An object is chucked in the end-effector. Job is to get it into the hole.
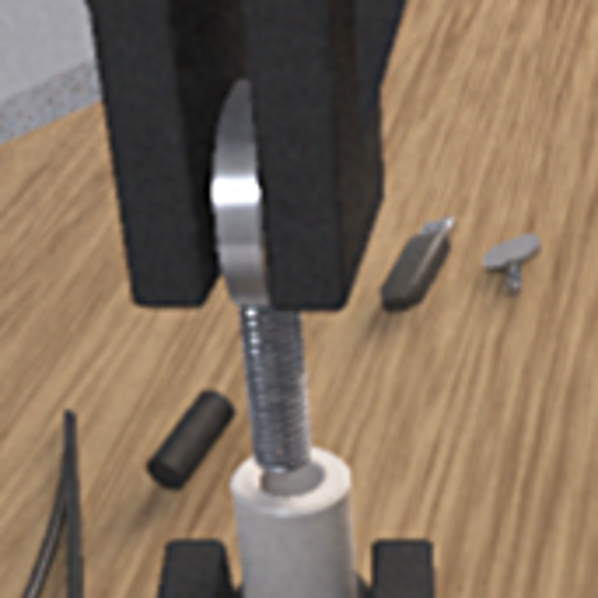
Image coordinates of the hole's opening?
(290, 476)
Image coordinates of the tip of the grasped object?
(282, 458)
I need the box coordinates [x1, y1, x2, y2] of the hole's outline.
[258, 458, 322, 495]
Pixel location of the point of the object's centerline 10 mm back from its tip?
(273, 352)
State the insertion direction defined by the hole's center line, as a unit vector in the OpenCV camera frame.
[0.07, 0.88, 0.48]
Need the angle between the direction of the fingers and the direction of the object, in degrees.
0
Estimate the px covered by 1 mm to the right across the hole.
11.8
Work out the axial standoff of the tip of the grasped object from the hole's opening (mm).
2.7
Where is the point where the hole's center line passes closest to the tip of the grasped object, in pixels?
(288, 449)
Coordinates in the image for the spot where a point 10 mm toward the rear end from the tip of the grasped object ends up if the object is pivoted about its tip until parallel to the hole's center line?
(273, 352)
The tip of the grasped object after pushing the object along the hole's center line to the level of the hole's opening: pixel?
(284, 485)
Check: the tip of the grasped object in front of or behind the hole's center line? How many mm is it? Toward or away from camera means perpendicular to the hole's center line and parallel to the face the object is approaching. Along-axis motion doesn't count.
1.2 mm in front
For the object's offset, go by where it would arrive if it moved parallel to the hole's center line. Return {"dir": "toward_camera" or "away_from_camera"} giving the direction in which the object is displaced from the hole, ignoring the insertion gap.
{"dir": "toward_camera"}
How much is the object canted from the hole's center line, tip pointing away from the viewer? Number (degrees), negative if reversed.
0
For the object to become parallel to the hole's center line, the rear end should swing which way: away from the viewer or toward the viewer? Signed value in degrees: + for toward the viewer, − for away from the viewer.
0
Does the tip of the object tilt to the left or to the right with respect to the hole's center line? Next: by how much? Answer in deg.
0°
